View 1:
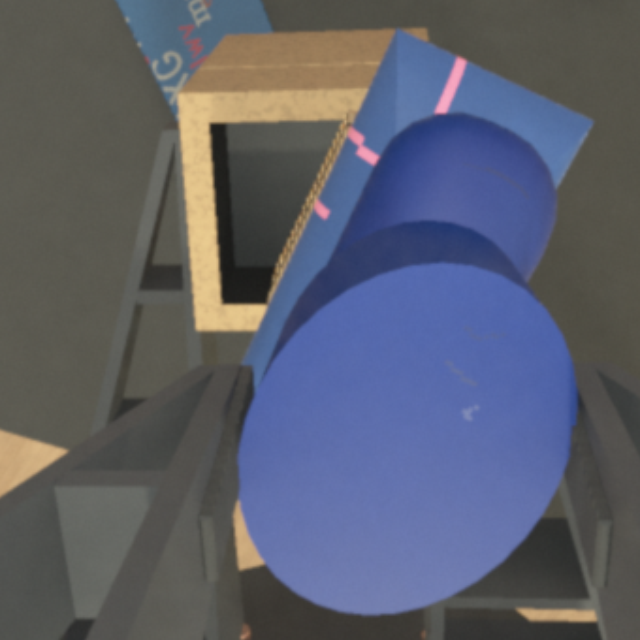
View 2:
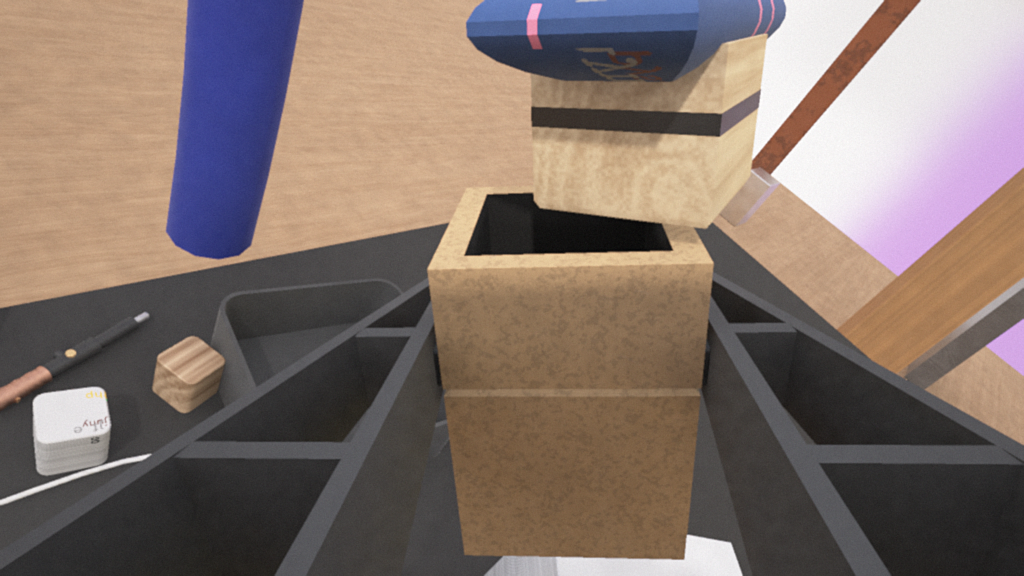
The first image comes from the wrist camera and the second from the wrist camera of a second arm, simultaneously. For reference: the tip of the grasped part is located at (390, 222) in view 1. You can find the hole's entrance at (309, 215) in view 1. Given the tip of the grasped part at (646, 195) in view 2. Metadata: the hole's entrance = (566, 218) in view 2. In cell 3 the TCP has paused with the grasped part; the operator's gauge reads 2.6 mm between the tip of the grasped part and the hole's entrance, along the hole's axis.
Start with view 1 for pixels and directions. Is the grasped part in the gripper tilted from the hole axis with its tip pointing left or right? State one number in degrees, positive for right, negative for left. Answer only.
-1
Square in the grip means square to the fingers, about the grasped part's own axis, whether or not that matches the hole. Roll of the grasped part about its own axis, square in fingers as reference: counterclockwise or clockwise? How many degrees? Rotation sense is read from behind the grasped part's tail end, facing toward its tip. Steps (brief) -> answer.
Across its tip, its midline runs from (316, 188) to (464, 256)
Square in the fingers, that would run from (308, 224) to (473, 220)
So it's rolled about 26° clockwise
Answer: Clockwise, 26°
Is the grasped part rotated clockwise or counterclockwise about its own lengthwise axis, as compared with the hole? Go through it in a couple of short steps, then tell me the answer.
Across its tip, its midline runs from (316, 188) to (464, 256)
Matched to the hole, that would run from (308, 224) to (473, 221)
So it's rolled about 26° clockwise
Answer: Clockwise
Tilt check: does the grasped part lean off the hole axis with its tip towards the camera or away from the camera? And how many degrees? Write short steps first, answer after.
Tip at (390, 222)
50 mm back along its center line: (400, 412)
If it were straight, that would be at (389, 434)
The difference has a component of 22.7 px towards the camera
At about 12.39 px/mm, that's 22.7 / 12.39 = 1.8 mm
Its tail end leans asin(1.8 / 50) = 2° that way, so its tip points away from the camera
Answer: Away, 2°
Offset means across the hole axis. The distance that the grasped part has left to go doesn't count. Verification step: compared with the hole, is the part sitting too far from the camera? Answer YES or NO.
NO
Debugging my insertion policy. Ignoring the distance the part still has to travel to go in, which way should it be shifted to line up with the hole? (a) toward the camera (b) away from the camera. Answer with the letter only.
b
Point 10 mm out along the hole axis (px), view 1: (302, 244)
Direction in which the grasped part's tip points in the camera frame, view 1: [0.09, -0.42, 0.90]
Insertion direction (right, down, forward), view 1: [0.10, -0.45, 0.89]
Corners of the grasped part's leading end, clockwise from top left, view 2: (539, 207), (603, 171), (744, 184), (706, 228)
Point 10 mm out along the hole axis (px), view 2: (564, 133)
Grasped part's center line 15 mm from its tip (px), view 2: (653, 57)
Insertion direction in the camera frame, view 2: [0.06, 0.90, 0.44]
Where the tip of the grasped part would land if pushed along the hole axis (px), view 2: (645, 216)
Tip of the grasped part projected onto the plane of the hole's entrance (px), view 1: (390, 215)
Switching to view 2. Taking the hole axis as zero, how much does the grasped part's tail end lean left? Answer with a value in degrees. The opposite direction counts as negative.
-1
